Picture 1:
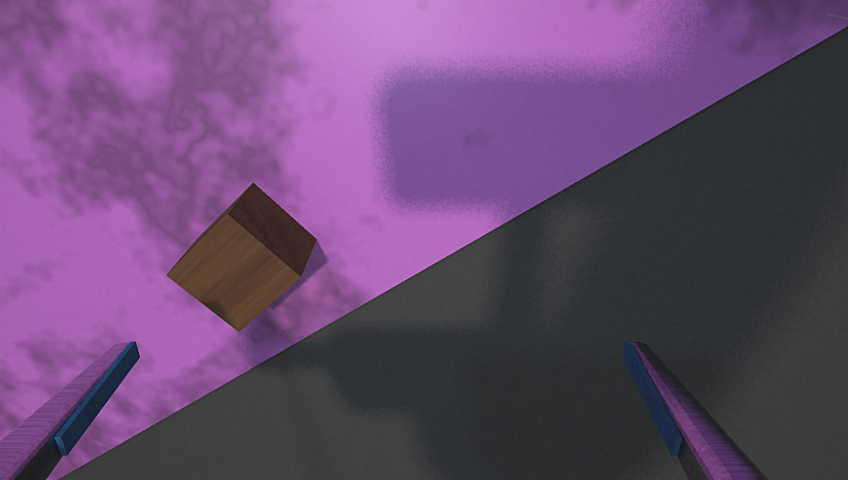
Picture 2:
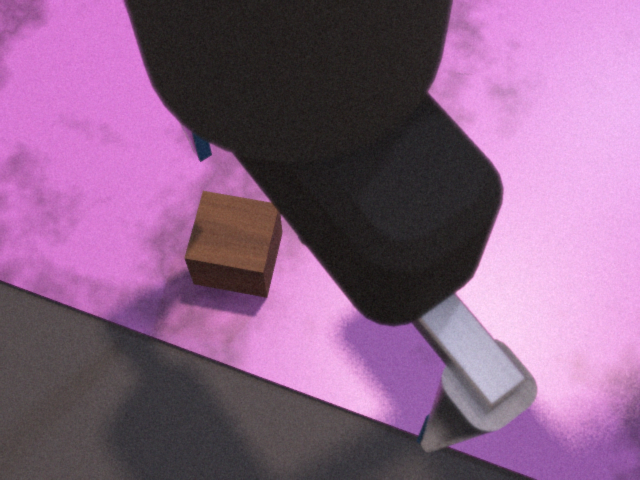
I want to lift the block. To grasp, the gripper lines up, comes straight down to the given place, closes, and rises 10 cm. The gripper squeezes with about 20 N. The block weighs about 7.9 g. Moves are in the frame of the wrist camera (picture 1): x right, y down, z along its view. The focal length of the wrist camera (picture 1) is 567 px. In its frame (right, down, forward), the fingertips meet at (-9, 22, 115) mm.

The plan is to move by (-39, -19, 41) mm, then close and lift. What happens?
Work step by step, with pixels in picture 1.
Open fingertips: (72, 252) and (428, 251)
Their height above the table: 9 mm
Way in: clear.
The fingers overlap it by 13 mm from their tips.
Width at the pads: 33 mm
Once gripped, the pads press on it head-on.
Weight: about 7.9 g
Center of mass: (246, 256), 0 mm horizontally from the middle of where it's gripped
The pads can hold that.
Answer: It's held firmly, and lifts cleanly.
